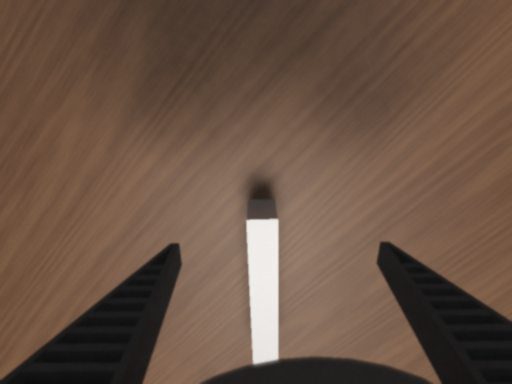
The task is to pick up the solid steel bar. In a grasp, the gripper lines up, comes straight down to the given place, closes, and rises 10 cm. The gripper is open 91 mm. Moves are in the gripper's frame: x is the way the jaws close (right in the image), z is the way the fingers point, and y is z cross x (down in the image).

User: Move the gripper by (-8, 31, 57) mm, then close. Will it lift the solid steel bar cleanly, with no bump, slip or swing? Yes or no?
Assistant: Yes

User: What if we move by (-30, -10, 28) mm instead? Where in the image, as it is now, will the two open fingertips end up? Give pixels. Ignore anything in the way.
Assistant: (134, 207) and (305, 205)
